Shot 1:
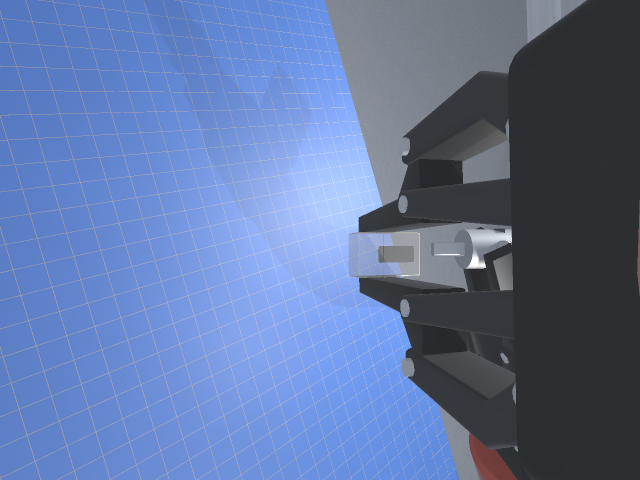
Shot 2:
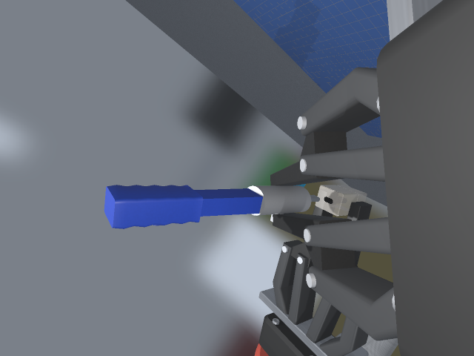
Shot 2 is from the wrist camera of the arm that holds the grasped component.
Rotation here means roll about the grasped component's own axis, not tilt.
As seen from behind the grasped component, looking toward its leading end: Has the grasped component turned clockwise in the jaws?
Yes

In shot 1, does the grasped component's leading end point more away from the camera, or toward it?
Toward

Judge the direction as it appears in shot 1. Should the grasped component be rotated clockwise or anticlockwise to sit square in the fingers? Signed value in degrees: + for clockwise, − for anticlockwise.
23

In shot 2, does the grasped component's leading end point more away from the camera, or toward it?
Away

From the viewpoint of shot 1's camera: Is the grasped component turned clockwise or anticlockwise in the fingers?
Anticlockwise

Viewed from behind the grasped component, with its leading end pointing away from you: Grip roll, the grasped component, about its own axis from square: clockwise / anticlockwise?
Clockwise
